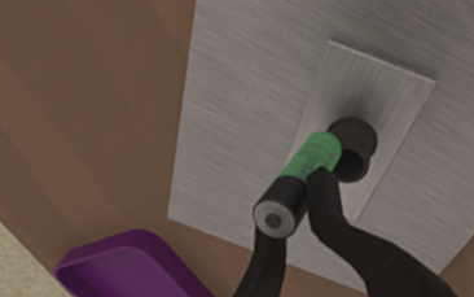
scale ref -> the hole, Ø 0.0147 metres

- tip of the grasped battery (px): (323, 148)
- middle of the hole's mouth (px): (345, 164)
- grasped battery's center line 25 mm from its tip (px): (301, 179)
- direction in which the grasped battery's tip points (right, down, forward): [0.36, -0.51, 0.78]
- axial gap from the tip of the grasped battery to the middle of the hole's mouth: 0.0031 m
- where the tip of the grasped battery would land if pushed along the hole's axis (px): (324, 143)
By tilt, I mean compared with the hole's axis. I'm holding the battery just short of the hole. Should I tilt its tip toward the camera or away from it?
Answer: Toward the camera.
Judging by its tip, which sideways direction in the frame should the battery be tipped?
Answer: Left
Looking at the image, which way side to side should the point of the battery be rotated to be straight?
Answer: Left
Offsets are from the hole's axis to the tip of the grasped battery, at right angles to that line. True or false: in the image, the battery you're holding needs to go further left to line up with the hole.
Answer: False
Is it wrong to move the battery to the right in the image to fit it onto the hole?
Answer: No
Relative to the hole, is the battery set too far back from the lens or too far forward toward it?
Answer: Too far forward toward the lens, 7.1 mm.
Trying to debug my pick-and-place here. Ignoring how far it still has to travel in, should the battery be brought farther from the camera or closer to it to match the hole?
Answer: Farther
